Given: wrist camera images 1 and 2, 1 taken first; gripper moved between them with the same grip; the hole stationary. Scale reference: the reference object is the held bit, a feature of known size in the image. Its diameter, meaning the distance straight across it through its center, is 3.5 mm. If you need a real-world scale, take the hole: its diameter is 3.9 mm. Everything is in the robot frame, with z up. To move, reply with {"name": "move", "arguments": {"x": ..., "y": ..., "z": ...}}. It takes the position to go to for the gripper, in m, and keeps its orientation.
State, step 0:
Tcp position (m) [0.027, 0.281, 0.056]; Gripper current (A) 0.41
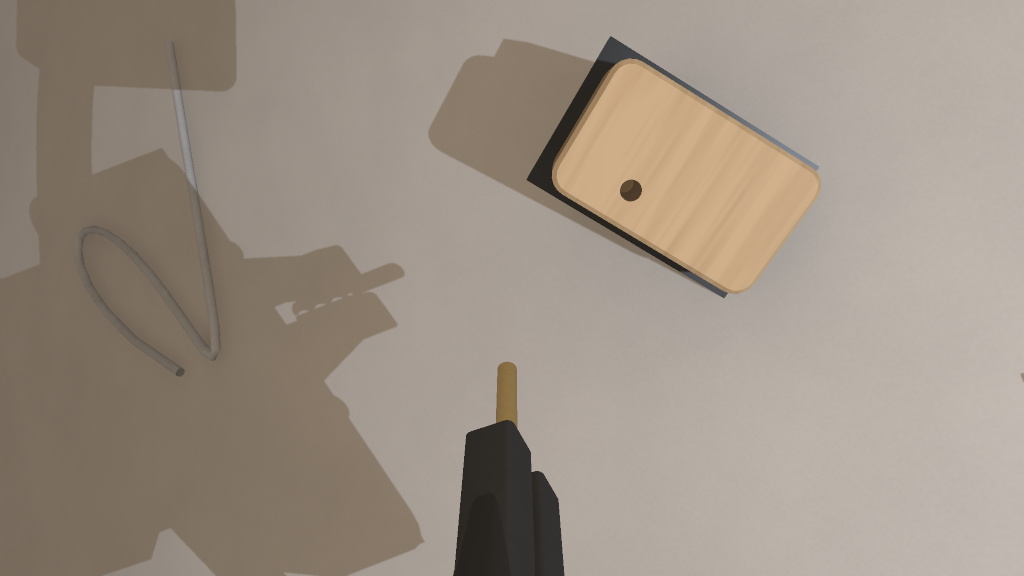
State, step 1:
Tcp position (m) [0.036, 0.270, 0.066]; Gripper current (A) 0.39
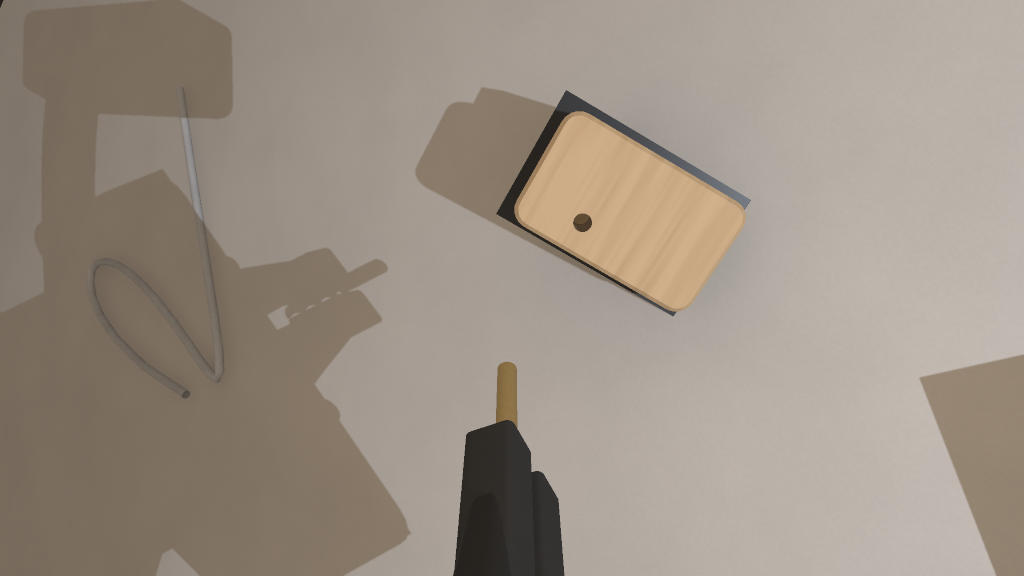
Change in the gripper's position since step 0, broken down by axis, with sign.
[0.009, -0.011, 0.010]
